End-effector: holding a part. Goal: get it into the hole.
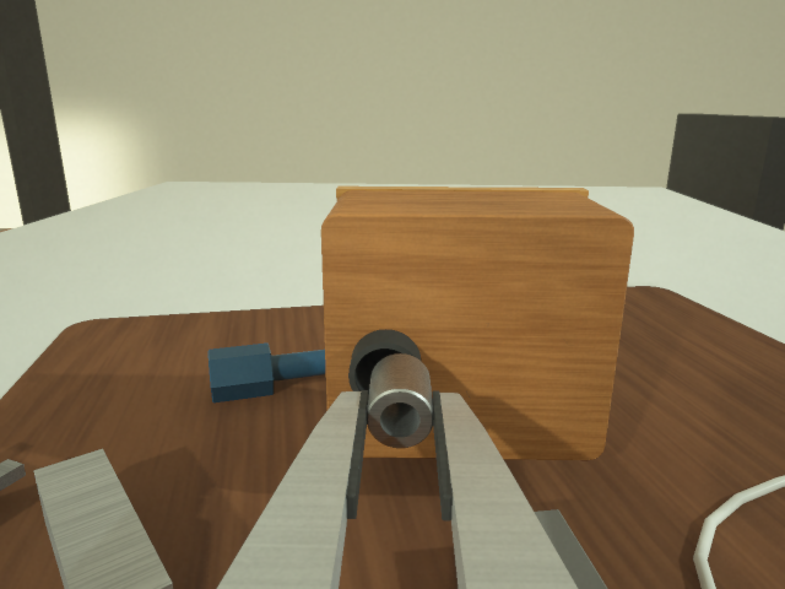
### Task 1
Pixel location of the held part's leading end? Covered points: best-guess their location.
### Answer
(400, 381)

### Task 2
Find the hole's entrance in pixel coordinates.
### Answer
(385, 376)

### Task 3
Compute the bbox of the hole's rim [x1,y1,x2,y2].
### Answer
[354, 348, 415, 403]

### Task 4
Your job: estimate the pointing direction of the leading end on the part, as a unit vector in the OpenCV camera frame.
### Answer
[0.02, -0.32, 0.95]

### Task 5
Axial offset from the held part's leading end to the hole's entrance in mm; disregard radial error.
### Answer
2.7 mm

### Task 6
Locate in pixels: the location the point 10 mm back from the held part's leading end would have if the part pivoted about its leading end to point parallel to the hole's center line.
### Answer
(400, 401)

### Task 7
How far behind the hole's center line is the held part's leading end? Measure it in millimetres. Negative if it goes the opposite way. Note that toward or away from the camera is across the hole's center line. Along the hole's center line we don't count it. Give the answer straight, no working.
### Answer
-0.4
